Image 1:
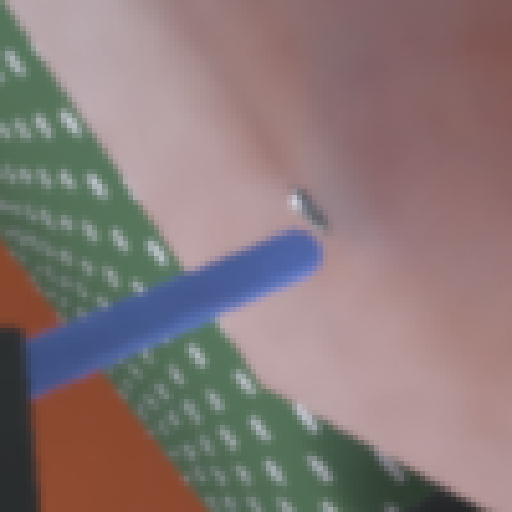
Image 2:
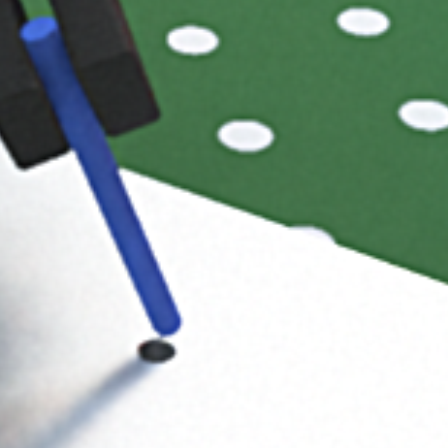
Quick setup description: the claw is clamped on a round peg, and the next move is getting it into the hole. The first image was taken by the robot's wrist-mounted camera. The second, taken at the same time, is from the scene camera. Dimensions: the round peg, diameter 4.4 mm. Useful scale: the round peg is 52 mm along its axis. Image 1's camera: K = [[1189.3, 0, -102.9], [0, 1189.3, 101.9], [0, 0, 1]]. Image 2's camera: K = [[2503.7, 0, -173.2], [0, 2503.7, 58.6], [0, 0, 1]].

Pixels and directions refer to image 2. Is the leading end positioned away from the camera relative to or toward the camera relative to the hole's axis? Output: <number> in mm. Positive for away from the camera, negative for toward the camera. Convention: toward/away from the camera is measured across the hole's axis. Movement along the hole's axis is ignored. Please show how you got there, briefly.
Image 2: leading end at x=171, y=332, hole at x=156, y=350
Image 1: leading end at x=315, y=245, hole at x=308, y=209
Let g be the gap along the axis, d the offset away from image 2's camera, and s the offset to the right in image 2
s ≈ 1.8 mm
In image 2 it looks 2.5 mm out along the axis: 0.79 g + 0.61 d = 2.5
In image 1 it looks 2.9 mm across the axis (down is positive): 0.97 d + 0.22 s = 2.9
Solving: g = 1.2 mm, d = 2.6 mm
Answer: +2.6

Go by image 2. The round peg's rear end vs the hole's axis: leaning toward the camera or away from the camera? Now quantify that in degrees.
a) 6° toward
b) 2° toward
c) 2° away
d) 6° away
a

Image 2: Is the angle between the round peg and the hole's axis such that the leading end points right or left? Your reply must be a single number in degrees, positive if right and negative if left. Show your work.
Leading end at x=171, y=332
50 mm back along its center line: x=43, y=40
If it were straight, that would be at x=189, y=3
The difference has a component of 142.9 px left
At about 8.32 px/mm, that's 142.9 / 8.32 = 17.2 mm
Its rear end leans asin(17.2 / 50) = 20° that way, so its leading end points right
Answer: +20
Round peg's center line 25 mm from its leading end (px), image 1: x=75, y=349
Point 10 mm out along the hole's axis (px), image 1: x=216, y=273
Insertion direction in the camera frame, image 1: [0.83, -0.55, 0.07]
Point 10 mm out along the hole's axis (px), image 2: x=160, y=289
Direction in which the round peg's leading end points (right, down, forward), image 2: [0.38, 0.76, 0.52]
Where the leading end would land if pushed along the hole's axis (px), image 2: x=171, y=339
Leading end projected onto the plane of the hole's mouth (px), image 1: x=326, y=238
